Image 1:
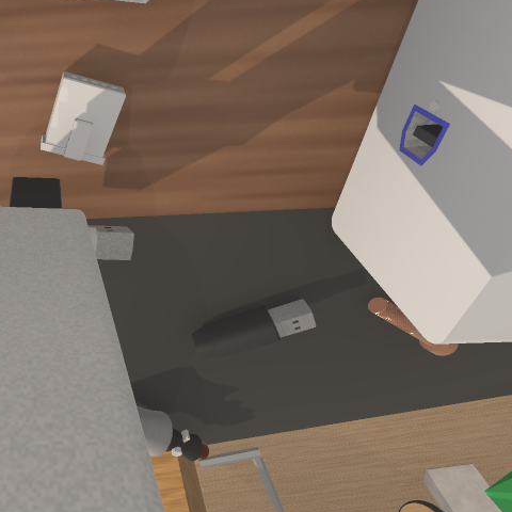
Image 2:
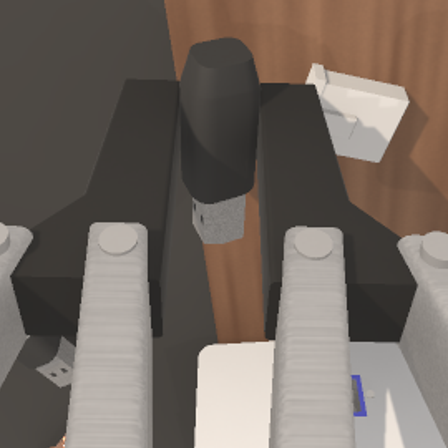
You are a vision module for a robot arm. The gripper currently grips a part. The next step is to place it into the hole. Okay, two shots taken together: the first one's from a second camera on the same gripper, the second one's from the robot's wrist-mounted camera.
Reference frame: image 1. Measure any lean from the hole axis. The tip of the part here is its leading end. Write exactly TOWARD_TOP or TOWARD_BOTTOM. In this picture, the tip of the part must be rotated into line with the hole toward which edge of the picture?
TOWARD_TOP

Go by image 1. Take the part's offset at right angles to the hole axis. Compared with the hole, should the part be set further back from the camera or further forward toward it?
Further forward

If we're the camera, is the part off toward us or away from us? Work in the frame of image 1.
away from us

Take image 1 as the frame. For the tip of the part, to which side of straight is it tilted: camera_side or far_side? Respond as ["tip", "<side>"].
["tip", "far_side"]

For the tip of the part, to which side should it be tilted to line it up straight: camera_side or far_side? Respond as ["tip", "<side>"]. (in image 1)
["tip", "camera_side"]

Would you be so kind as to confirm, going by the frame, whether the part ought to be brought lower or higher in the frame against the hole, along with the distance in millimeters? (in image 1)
Higher, 21.3 mm
